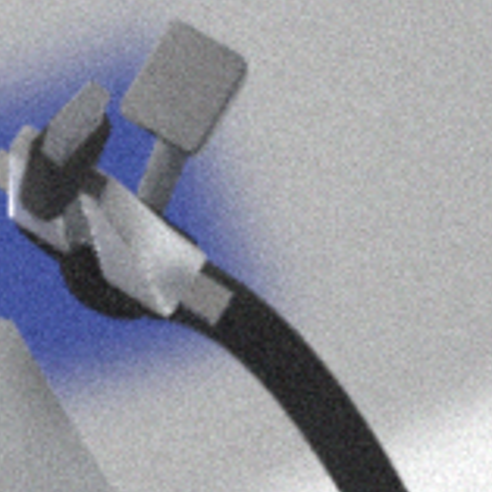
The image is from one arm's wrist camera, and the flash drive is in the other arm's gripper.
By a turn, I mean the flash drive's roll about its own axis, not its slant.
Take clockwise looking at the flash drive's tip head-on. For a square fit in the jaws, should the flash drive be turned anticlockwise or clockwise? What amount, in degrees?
5.3 degrees anticlockwise
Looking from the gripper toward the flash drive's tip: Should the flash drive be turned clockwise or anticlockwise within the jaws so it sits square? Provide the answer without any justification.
clockwise
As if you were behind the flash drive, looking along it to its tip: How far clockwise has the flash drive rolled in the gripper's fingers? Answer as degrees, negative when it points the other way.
-5.3
